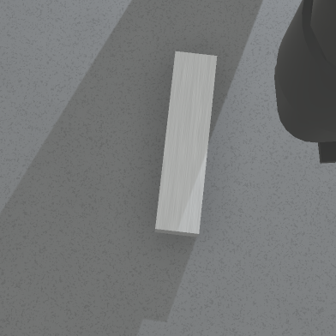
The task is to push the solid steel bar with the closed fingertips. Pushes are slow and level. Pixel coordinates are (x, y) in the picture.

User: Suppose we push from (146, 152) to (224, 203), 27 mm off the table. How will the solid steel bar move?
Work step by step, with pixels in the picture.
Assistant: In the picture, it goes mostly right.
The center of mass is at (186, 143).
The push's line passes below the center of mass.
Pushing right, below the center of mass, turns it counterclockwise.
Answer: It slides, and turns counterclockwise by about 35° (seen from above).
